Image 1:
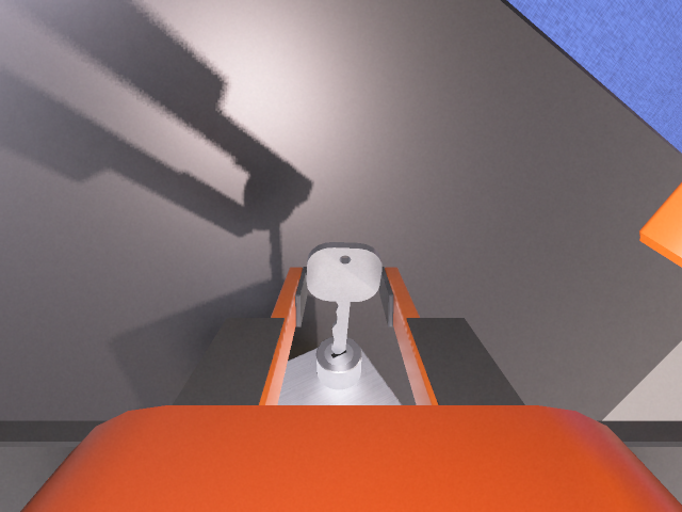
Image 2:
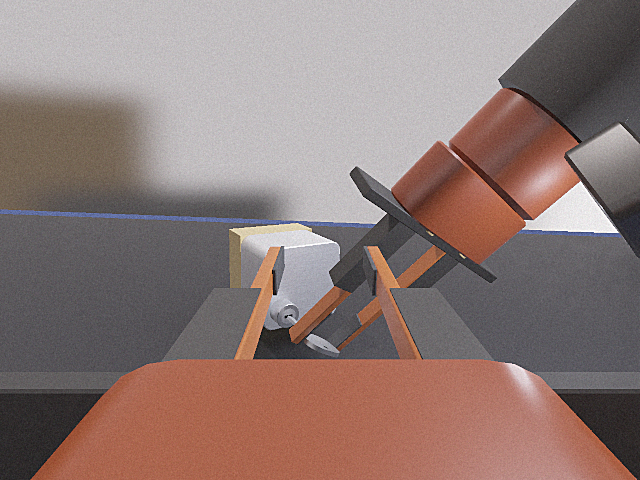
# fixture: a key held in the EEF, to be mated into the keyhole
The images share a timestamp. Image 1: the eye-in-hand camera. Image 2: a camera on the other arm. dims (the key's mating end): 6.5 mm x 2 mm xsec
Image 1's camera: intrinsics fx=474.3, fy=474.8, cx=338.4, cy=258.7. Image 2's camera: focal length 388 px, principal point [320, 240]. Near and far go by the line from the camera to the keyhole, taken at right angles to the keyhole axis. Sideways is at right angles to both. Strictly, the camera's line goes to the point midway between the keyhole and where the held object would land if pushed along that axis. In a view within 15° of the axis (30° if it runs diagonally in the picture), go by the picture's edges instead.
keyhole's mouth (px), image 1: [338, 353]
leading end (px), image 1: [337, 352]
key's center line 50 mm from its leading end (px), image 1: [344, 267]
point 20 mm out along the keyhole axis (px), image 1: [338, 323]
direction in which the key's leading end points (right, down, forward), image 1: [-0.05, 0.74, 0.67]
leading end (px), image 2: [289, 317]
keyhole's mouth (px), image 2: [288, 316]
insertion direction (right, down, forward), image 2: [-0.54, -0.23, 0.81]
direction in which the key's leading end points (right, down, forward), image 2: [-0.49, -0.22, 0.84]
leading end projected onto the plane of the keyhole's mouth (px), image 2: [288, 316]
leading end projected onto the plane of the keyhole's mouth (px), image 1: [337, 352]
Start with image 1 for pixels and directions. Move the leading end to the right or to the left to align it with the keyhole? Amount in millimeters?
right, 0.6 mm
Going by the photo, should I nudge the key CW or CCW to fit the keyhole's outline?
Nudge it 28.8° CCW.
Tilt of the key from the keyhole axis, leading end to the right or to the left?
left
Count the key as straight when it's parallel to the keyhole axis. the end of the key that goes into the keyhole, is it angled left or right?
left
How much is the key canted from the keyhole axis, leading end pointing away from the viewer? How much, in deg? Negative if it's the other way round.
-0.4
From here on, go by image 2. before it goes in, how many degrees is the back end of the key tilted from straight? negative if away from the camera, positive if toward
+3.1°
